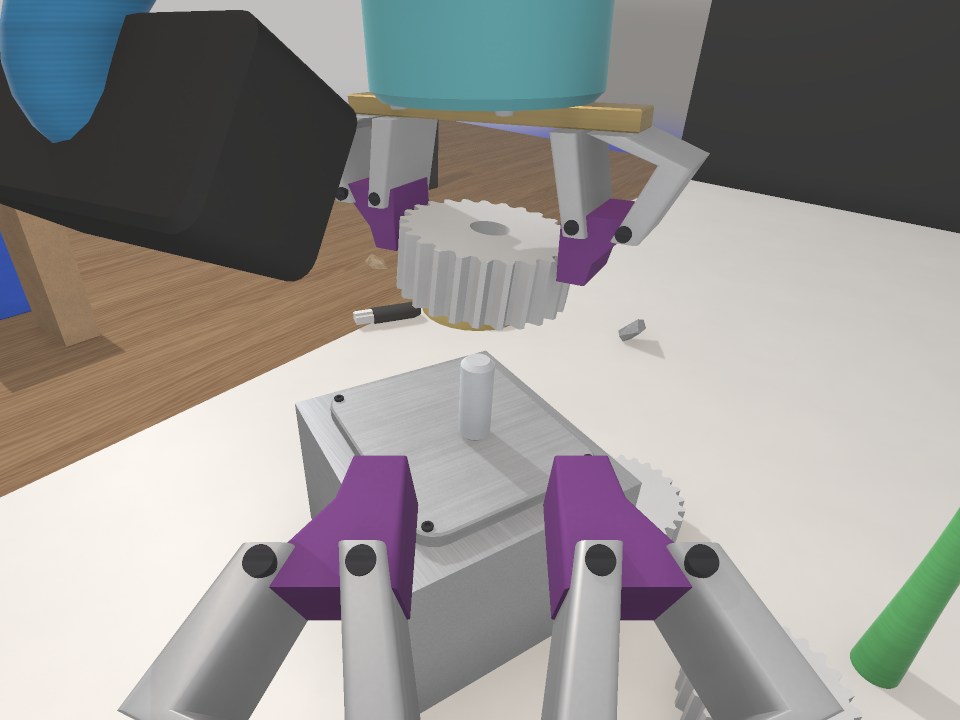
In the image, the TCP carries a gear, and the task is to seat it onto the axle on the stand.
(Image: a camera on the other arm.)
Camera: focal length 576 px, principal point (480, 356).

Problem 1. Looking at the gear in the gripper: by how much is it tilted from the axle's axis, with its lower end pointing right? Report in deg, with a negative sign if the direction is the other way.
-4

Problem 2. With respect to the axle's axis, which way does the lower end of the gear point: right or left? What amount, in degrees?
Left, 4 deg

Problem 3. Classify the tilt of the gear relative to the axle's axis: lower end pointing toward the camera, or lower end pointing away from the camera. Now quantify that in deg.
Away, 1 deg
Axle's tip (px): (478, 359)
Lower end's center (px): (481, 287)
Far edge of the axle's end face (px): (478, 353)
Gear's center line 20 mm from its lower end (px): (489, 234)
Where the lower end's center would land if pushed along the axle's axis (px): (477, 359)
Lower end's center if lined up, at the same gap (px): (482, 287)
